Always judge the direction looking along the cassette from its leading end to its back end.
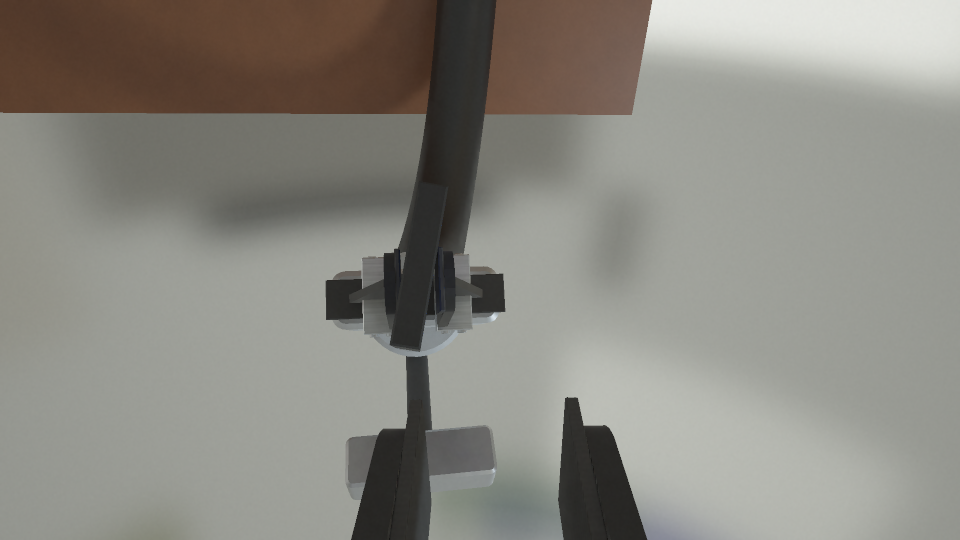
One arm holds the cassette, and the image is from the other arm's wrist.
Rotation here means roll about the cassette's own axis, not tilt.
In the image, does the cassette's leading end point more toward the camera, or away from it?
Toward
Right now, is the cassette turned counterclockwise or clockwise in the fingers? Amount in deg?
12° clockwise
